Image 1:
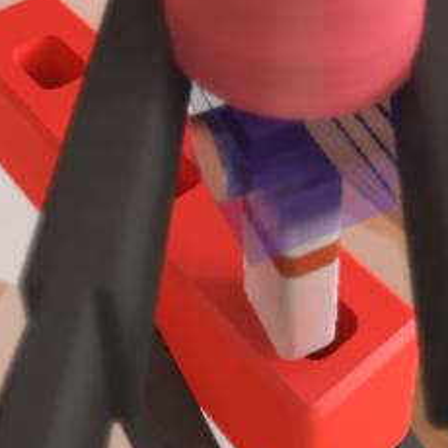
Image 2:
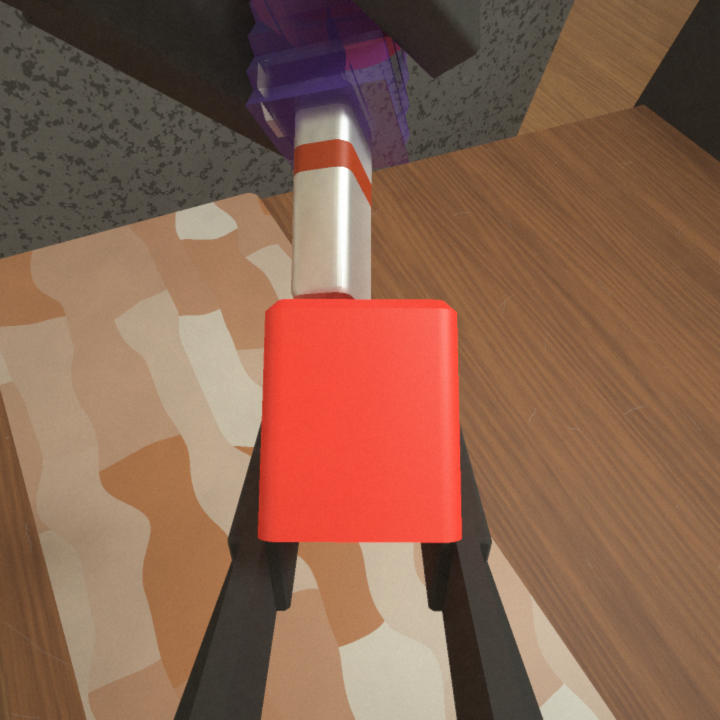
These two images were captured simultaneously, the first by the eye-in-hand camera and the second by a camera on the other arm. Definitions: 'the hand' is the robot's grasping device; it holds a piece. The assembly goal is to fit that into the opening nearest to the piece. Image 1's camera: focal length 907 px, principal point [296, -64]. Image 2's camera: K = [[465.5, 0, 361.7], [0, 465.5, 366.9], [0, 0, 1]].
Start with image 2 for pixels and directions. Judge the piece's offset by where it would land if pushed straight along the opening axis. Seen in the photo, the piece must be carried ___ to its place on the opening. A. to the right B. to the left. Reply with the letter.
A
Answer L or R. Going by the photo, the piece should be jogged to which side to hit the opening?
R
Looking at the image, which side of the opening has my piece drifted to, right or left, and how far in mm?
Left, 2.5 mm
